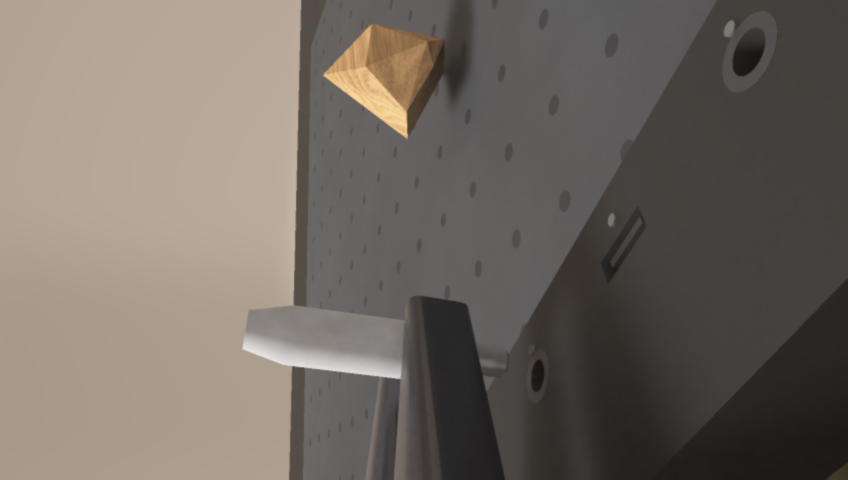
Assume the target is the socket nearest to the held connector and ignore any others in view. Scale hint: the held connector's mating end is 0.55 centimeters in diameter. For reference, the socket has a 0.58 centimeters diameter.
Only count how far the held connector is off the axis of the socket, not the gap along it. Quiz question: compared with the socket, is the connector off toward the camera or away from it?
Away from it
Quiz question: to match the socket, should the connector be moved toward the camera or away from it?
Toward it
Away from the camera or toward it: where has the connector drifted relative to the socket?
Away from it
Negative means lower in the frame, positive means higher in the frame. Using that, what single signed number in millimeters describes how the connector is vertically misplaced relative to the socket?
+1.4 mm
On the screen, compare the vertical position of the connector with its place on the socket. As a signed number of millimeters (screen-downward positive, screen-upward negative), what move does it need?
+1.4 mm
